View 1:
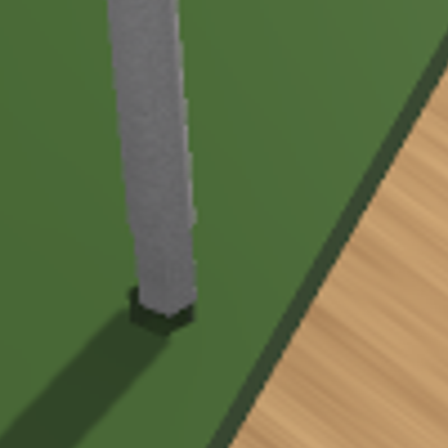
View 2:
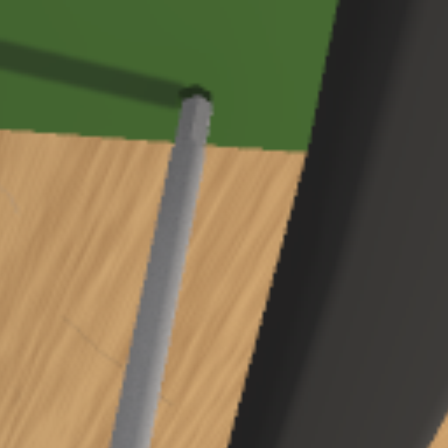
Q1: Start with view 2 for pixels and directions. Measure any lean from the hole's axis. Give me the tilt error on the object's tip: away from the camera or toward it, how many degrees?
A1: Away from the camera, 4.2°
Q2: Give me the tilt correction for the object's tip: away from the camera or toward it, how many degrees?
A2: Toward the camera, 4.2°
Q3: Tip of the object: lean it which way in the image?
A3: Left
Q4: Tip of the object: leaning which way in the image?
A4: Right
